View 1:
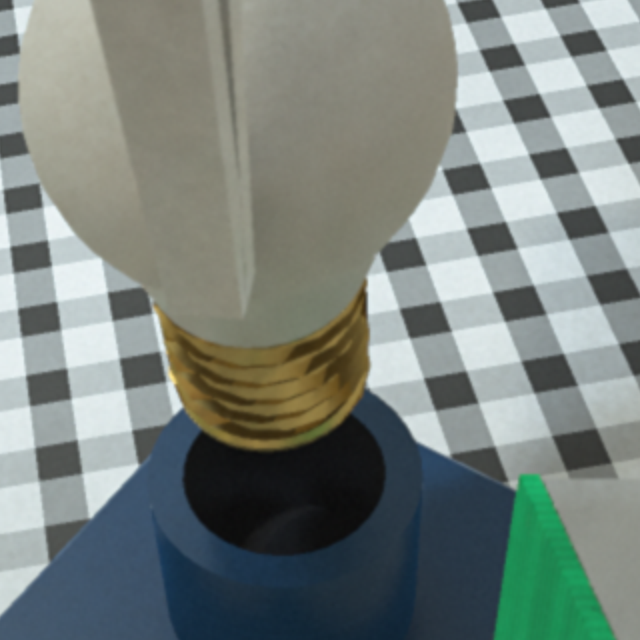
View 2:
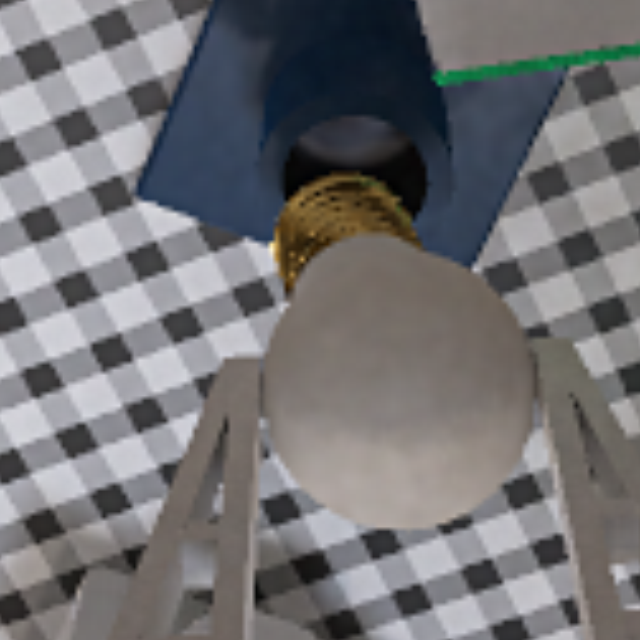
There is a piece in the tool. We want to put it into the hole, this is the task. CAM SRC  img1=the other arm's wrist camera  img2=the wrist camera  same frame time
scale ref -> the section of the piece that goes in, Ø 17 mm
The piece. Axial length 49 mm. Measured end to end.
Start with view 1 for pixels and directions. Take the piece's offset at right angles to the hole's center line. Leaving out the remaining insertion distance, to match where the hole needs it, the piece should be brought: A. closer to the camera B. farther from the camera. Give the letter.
A
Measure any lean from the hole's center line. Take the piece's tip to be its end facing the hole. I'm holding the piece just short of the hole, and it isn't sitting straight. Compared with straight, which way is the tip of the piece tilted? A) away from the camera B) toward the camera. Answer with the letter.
A
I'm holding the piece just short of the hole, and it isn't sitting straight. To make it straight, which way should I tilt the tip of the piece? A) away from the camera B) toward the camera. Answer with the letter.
B
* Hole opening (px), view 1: (283,472)
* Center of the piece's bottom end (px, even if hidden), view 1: (269,368)
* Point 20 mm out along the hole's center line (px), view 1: (274,319)
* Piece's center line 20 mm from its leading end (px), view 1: (252,227)
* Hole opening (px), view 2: (354,182)
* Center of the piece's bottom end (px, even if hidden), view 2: (340,235)
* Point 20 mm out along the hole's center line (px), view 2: (353,258)
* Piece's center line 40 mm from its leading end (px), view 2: (408,413)
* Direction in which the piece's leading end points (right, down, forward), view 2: [-0.15, -0.30, 0.94]
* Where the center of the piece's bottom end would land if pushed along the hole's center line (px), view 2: (341,190)
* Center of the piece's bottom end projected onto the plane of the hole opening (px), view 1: (275,456)
